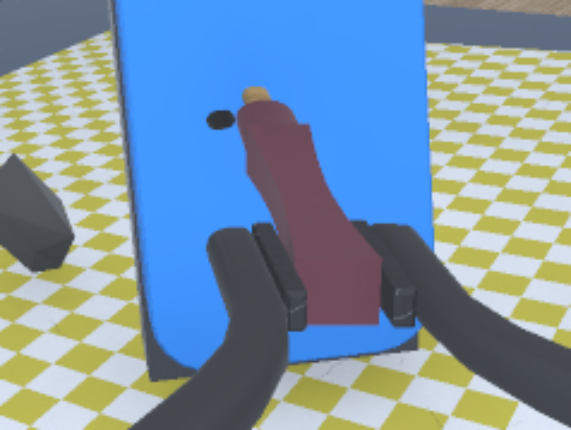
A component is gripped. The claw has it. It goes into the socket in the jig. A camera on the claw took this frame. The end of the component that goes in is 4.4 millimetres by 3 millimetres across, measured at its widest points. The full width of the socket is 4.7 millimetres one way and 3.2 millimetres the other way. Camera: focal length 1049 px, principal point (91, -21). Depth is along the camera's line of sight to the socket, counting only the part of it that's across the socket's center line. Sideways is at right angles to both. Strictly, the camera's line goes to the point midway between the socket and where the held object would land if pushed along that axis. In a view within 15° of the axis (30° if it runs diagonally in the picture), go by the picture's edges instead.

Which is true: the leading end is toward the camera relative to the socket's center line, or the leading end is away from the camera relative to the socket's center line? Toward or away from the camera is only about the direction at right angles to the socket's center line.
Toward
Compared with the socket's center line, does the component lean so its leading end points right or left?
Right
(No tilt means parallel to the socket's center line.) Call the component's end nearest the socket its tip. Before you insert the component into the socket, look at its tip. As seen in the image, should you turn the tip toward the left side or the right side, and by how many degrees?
The left side, 4 degrees
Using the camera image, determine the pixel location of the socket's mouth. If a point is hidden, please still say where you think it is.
(220, 119)
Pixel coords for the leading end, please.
(255, 95)
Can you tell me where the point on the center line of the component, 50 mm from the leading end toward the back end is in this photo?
(307, 220)
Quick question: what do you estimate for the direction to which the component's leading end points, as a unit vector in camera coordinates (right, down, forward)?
[0.03, -0.19, 0.98]
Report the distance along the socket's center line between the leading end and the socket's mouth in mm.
2.4 mm
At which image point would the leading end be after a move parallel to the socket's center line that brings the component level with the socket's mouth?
(252, 90)
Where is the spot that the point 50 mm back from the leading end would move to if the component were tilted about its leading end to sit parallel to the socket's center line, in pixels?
(337, 216)
